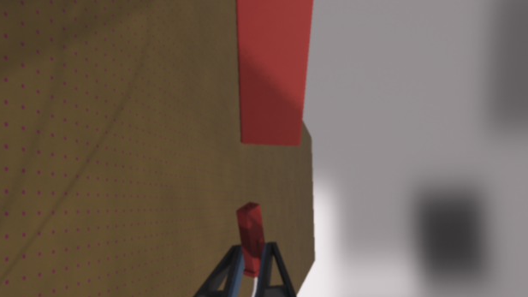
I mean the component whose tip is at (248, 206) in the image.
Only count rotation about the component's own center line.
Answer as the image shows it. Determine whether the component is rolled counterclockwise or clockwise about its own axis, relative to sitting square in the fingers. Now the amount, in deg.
Clockwise, 32°
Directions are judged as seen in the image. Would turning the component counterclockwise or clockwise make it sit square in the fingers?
Counterclockwise
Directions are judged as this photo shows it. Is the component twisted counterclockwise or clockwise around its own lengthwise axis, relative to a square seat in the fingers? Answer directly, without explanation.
Clockwise
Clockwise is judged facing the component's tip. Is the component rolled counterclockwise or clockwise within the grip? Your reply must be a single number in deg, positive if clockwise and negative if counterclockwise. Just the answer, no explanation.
32
